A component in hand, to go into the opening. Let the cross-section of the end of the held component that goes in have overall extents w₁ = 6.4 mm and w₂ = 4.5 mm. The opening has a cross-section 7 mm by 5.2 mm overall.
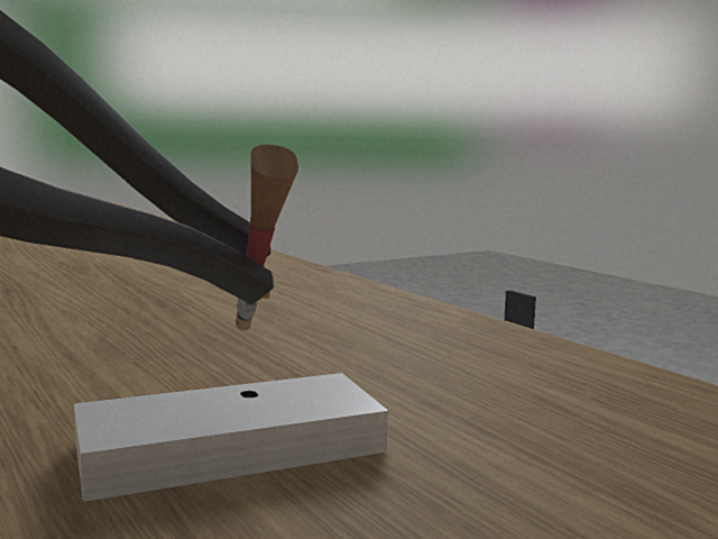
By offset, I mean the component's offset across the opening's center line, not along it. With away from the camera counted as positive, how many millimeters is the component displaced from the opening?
4.0 mm

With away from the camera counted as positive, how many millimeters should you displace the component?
-4.0 mm

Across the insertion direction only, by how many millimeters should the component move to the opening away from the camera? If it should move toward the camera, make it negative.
-4.0 mm

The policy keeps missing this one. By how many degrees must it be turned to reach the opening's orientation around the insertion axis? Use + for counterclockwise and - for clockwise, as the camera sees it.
10°

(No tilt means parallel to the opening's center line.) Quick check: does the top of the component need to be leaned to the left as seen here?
Yes.

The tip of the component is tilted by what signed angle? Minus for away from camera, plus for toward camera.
-34°

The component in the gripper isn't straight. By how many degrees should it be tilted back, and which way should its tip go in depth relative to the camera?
34°, tip toward the camera

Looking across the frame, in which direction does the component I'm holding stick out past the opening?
To the left.
